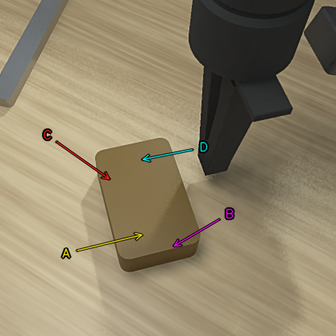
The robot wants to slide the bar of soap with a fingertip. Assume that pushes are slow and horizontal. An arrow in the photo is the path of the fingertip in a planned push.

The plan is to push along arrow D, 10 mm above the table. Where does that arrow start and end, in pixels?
From [192, 149] to [143, 159]

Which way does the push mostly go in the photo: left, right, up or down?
left

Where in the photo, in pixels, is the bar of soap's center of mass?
[145, 202]

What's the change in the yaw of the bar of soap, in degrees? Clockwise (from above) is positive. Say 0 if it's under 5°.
-24
